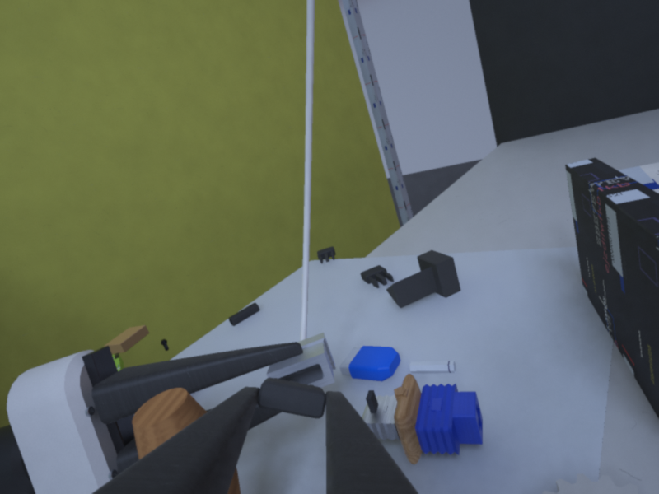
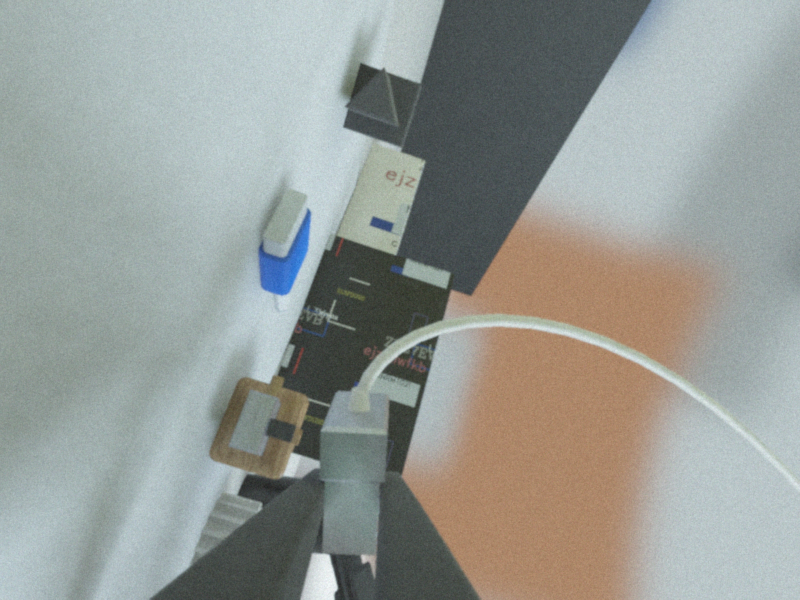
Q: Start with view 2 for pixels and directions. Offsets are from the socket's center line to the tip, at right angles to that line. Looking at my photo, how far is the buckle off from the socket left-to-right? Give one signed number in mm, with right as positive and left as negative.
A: -1.4 mm
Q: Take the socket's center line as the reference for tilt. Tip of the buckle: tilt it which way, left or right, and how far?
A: 13° to the right
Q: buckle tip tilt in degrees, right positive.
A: -13
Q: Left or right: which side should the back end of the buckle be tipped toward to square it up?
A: Left
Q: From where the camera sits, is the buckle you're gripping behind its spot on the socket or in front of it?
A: In front
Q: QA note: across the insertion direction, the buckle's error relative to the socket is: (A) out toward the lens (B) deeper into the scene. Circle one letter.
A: A
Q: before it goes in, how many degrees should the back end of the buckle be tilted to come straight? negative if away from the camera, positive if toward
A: +6°
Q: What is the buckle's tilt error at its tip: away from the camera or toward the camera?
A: The tip is off by 6° toward the camera.
